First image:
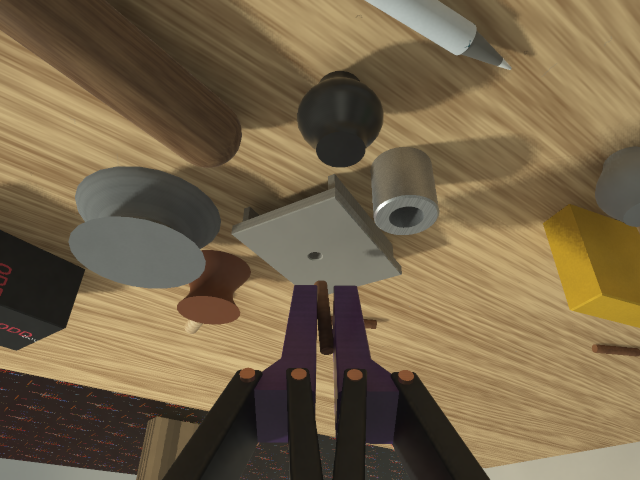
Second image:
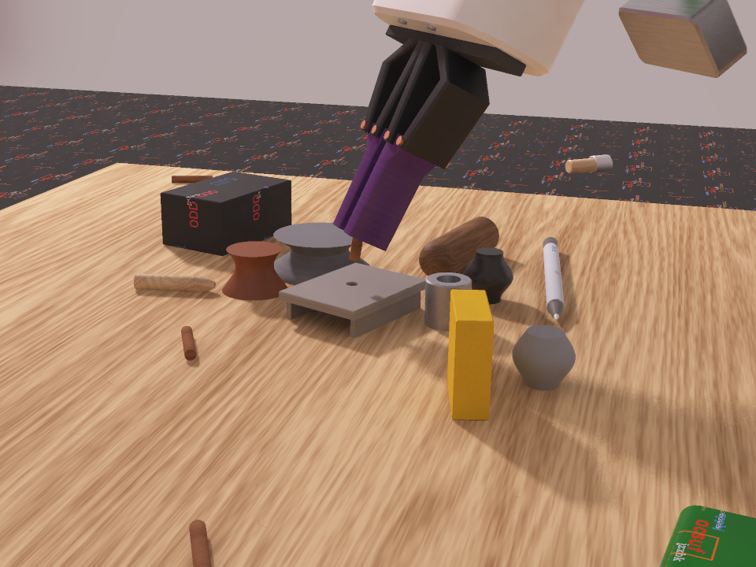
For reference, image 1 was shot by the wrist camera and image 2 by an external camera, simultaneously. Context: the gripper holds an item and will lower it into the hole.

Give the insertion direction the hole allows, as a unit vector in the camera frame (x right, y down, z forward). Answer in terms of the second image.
[-0.02, 0.95, 0.31]

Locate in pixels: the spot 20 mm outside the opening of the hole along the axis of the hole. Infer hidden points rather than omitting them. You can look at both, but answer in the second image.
(352, 246)

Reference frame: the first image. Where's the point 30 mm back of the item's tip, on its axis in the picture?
(327, 348)

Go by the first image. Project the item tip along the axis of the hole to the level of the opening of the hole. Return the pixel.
(320, 256)

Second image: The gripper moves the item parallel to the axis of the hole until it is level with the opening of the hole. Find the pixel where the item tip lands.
(354, 285)

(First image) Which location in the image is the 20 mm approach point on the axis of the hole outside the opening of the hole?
(314, 297)

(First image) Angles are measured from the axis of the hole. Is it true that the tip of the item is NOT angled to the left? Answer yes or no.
no

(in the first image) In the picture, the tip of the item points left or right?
left

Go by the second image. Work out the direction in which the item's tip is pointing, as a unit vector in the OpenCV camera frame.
[-0.17, 0.92, 0.34]

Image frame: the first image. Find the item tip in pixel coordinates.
(320, 284)

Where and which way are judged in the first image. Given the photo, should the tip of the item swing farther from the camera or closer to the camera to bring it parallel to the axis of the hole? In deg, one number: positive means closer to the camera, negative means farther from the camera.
+7

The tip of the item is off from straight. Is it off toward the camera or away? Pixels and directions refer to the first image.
away

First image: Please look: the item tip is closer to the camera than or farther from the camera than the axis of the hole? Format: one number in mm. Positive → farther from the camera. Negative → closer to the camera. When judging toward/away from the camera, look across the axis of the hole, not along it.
-0.1

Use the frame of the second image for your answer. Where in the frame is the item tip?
(354, 259)

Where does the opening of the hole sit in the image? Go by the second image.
(352, 283)

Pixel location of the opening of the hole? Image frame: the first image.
(315, 256)

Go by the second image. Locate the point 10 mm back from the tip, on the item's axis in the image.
(357, 241)

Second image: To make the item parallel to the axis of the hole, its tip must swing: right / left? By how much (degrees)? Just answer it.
Right, 9°

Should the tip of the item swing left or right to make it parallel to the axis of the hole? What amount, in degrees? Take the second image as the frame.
Right, 9°

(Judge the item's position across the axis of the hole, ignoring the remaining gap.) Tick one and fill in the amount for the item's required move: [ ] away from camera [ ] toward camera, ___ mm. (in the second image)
Away from camera, 2.3 mm

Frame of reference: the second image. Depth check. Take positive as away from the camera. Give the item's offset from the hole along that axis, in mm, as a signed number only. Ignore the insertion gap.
-2.3
